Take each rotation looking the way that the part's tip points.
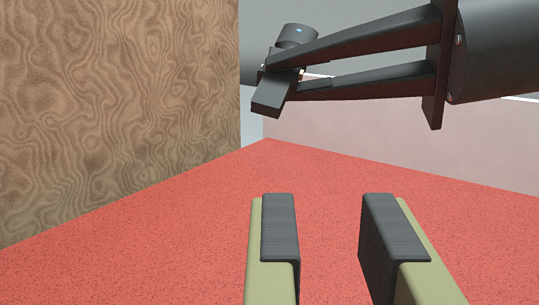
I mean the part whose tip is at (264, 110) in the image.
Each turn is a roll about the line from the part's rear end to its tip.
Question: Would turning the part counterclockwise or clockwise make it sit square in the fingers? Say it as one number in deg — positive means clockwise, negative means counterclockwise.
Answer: 15

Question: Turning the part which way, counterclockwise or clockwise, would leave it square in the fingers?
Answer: clockwise
